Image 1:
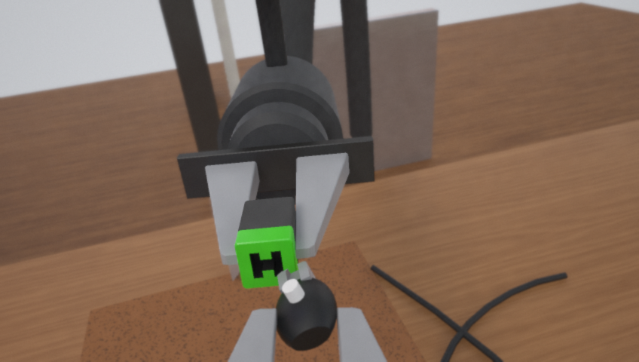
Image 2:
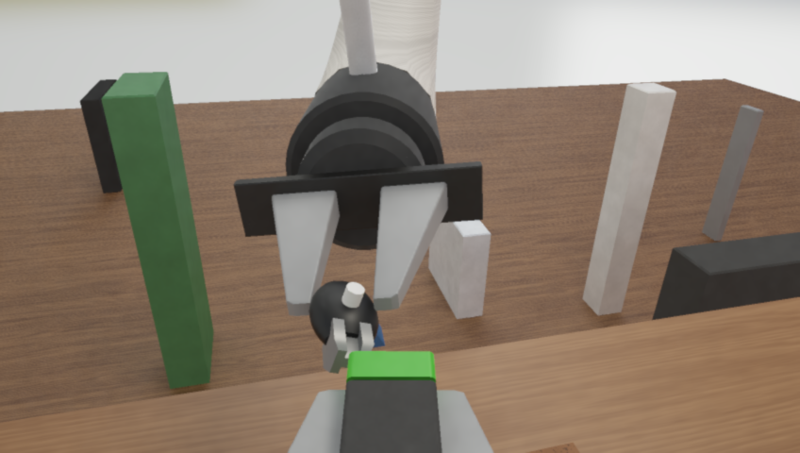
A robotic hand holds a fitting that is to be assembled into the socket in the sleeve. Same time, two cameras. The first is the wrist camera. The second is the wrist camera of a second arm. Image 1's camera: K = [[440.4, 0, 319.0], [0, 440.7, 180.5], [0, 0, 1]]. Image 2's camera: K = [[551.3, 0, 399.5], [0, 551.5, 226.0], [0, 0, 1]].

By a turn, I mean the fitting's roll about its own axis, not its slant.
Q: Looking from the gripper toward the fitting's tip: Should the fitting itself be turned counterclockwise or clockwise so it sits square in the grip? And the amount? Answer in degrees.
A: clockwise, 24°
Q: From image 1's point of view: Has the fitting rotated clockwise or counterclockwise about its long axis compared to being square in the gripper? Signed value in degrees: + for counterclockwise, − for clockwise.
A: 24
